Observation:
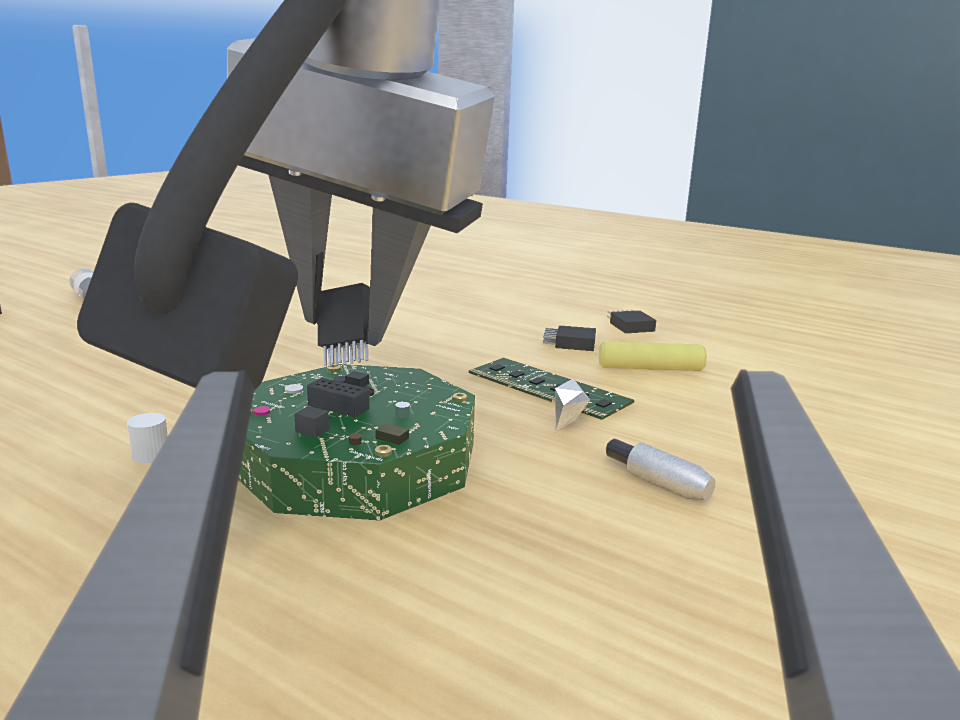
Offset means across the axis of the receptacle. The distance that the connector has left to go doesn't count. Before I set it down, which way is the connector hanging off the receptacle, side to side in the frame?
Right

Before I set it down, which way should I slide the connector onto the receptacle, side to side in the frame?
Left

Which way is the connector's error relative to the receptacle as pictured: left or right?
Right

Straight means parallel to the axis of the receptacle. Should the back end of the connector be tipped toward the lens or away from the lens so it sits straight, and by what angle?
Toward the lens, 33.6°

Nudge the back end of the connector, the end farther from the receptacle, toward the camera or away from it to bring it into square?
Toward the camera

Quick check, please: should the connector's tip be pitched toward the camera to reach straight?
No
